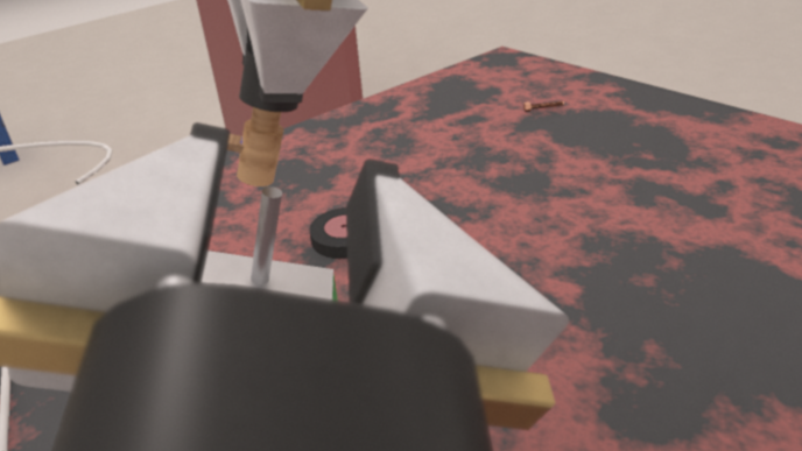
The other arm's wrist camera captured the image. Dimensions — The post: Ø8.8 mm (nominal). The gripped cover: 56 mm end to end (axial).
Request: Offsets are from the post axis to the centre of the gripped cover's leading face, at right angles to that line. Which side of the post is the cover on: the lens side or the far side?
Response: the far side
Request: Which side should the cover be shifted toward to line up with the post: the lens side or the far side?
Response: the lens side
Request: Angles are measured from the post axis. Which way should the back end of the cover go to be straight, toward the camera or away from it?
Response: Toward the camera, by 3.8°.
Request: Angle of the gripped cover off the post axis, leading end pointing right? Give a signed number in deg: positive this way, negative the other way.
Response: -2.4
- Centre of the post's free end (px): (272, 192)
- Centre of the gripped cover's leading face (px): (255, 178)
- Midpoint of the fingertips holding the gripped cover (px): (270, 82)
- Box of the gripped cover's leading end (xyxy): [236, 169, 273, 187]
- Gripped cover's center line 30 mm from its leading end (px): (266, 113)
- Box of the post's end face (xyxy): [261, 186, 282, 197]
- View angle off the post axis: 58.2°
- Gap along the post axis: 3.1 mm
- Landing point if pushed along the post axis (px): (254, 184)
